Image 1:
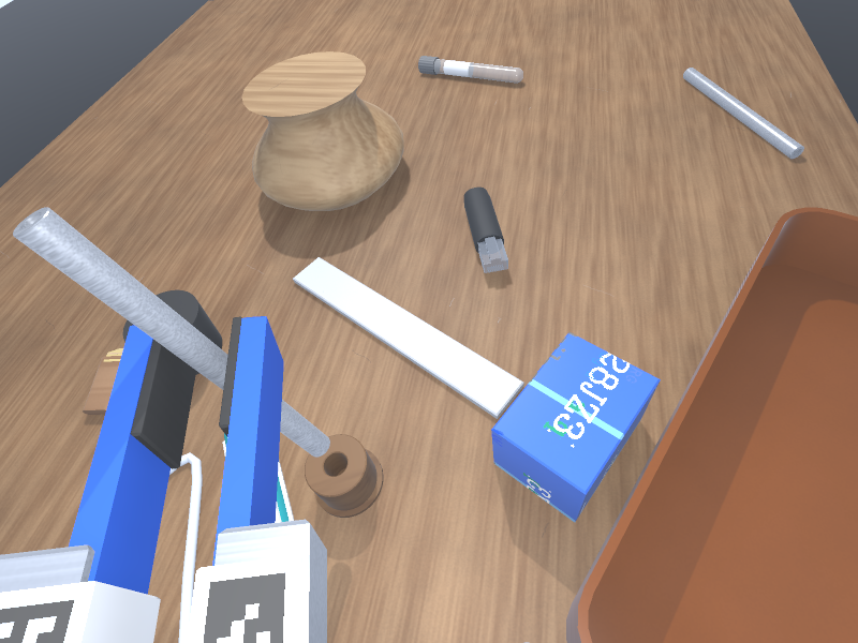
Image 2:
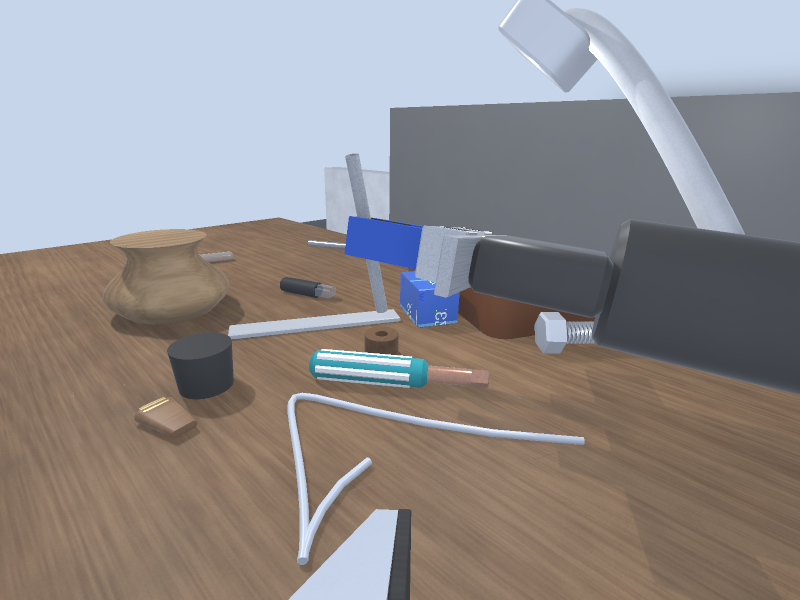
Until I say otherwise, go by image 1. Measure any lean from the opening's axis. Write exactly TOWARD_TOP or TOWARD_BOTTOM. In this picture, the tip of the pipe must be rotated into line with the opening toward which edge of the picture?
TOWARD_TOP
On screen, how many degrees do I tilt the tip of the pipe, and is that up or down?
2.3°, up
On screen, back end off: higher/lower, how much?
Higher, 2.3°
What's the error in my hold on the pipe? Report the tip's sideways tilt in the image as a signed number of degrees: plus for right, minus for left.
13.3°
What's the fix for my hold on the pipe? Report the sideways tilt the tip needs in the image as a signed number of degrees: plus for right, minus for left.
-13.3°
